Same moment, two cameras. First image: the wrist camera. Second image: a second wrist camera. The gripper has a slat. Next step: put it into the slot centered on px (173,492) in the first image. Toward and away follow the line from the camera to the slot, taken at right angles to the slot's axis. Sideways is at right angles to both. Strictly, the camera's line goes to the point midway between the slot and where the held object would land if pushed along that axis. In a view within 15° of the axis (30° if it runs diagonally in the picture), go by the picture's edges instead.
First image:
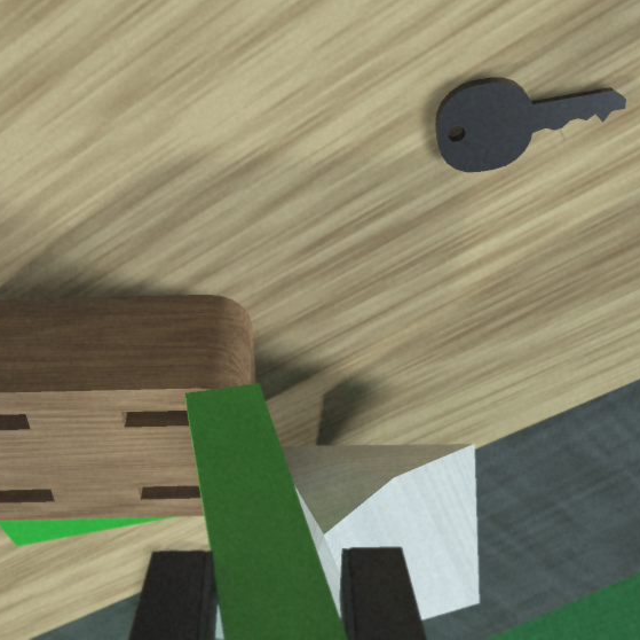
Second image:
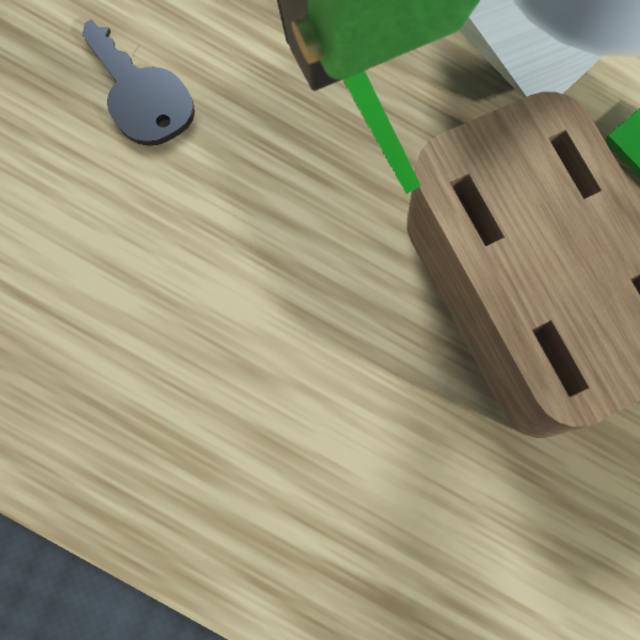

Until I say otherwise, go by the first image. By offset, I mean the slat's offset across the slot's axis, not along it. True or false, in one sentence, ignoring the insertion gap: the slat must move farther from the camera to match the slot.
True, it must move farther from the camera.
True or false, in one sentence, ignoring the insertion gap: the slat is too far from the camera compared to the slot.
False, it is not too far from the camera.
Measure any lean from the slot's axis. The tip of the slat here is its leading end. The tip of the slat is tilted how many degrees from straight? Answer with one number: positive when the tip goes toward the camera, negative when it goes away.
-16°
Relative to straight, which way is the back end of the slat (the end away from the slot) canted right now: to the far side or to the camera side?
Camera side
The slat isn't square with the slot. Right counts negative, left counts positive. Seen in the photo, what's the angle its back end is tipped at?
-9°
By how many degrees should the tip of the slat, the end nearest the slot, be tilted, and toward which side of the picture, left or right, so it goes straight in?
9° to the right
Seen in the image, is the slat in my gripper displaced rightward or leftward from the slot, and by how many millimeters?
Rightward, 9.4 mm
